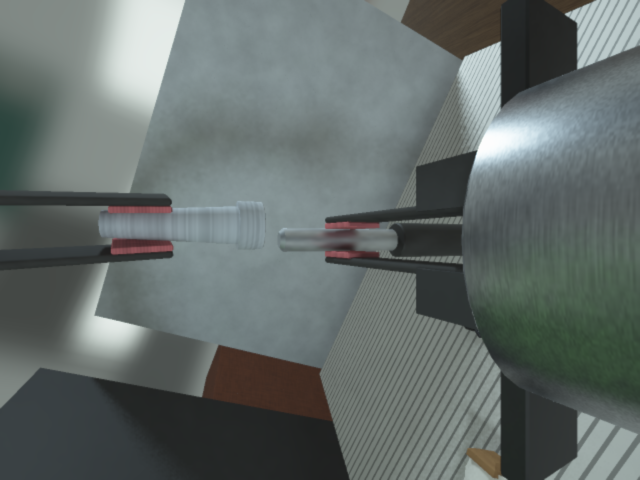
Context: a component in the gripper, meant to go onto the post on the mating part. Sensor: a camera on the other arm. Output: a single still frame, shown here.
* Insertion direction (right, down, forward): [0.95, 0.00, 0.32]
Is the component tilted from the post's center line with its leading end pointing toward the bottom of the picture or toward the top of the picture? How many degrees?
0°
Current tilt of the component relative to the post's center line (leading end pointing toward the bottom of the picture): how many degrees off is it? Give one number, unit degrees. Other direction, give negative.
0
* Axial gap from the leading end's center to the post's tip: 8 mm
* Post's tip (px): [278, 239]
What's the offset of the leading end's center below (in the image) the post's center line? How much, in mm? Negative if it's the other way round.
-6
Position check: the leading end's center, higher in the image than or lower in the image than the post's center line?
Higher
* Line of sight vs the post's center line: 78°
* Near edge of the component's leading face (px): [266, 225]
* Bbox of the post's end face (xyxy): [277, 232, 280, 247]
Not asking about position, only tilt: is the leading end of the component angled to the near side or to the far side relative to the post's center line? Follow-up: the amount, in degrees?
2° to the far side
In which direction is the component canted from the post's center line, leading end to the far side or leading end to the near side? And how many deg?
2° to the far side
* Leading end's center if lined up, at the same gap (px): [260, 239]
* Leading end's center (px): [261, 225]
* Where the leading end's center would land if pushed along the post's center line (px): [279, 225]
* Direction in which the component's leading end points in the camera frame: [0.93, -0.01, 0.36]
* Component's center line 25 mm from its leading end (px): [198, 224]
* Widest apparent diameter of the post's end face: 15 px
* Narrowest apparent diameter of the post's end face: 3 px
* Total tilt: 3°
